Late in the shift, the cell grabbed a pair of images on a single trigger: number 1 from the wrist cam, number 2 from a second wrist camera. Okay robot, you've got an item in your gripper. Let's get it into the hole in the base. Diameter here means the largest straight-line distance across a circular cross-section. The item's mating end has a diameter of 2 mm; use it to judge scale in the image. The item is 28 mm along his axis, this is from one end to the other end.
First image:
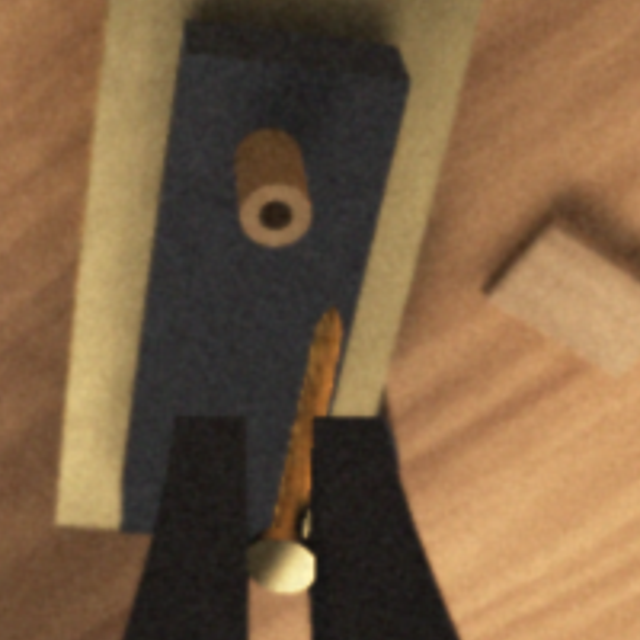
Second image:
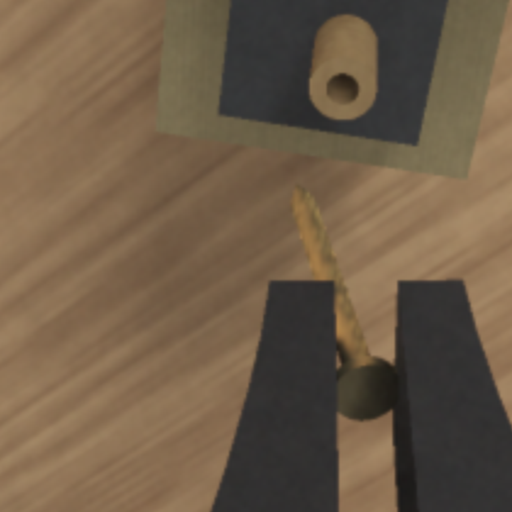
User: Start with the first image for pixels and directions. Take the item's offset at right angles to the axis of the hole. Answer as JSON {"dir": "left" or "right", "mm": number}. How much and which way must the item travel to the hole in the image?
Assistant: {"dir": "left", "mm": 3}
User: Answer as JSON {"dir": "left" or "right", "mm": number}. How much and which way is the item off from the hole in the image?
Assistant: {"dir": "right", "mm": 3}
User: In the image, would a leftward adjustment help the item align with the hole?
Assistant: Yes
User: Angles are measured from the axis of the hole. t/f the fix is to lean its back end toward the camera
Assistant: false
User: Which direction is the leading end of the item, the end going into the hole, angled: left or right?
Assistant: right
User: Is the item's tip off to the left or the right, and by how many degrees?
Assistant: The right, 12°
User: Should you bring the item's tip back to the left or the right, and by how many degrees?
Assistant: The left, 12°
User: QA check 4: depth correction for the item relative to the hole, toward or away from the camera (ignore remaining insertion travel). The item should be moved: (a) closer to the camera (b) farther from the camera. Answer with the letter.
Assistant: b
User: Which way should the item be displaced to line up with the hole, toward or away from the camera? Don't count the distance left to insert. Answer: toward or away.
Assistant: away
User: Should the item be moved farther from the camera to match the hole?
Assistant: Yes
